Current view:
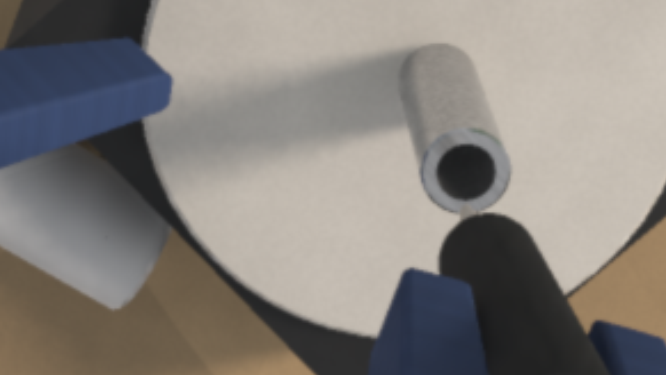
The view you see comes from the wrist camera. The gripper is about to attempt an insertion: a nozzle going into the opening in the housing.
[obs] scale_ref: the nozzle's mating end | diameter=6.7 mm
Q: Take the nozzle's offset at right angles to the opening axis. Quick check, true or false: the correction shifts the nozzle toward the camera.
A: True
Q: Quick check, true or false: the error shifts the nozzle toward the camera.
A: False
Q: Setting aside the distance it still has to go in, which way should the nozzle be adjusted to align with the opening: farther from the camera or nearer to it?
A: Nearer
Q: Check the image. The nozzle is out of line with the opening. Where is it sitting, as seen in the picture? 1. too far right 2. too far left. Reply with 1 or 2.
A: 2
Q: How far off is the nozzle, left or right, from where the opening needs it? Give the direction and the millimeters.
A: 1.4 mm left
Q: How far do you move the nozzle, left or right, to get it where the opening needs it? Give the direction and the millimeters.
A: 1.4 mm right
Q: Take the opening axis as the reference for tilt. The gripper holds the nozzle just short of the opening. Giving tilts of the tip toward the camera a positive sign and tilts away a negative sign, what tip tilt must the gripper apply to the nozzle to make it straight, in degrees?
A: +12°
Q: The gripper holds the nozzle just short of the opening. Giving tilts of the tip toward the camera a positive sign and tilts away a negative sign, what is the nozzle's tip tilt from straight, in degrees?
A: -12°
